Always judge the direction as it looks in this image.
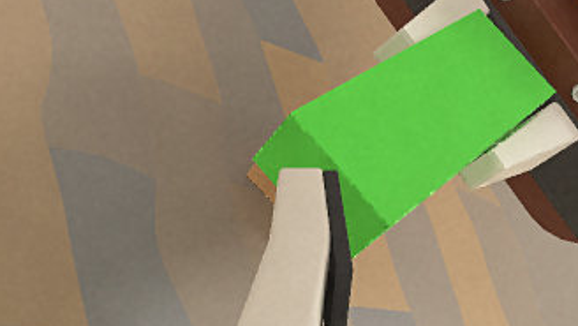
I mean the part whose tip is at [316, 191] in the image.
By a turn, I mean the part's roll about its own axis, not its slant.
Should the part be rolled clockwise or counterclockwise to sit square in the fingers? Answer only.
clockwise
